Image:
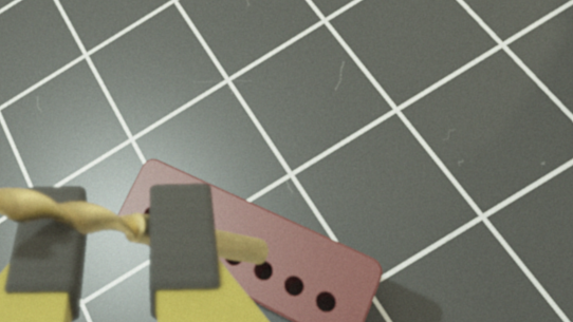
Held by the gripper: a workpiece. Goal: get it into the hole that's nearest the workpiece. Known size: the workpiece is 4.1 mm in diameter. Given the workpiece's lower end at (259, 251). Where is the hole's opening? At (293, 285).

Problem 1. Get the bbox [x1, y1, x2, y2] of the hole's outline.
[284, 275, 303, 295]

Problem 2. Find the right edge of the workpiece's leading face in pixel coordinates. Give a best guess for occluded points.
(267, 250)

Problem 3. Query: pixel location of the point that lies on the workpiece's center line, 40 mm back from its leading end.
(68, 214)

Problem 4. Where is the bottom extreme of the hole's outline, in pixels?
(294, 295)

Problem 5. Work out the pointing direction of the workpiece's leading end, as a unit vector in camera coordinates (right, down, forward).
[0.72, 0.30, 0.63]

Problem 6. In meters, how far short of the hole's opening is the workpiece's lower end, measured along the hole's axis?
Unclear from nearly end-on: roughly 0.0540 to 0.0740 m. A side view would settle it.

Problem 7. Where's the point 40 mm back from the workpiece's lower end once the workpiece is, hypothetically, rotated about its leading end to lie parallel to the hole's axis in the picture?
(217, 202)

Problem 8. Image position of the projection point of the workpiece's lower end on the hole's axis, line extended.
(262, 246)

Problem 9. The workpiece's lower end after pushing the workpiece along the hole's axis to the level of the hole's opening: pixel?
(292, 289)

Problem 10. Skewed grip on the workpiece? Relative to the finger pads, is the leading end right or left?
right

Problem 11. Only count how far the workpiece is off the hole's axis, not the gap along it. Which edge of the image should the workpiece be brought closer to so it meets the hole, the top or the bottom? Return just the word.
top

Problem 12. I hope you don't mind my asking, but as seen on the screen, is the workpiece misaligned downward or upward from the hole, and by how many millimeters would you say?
Downward, 0.9 mm
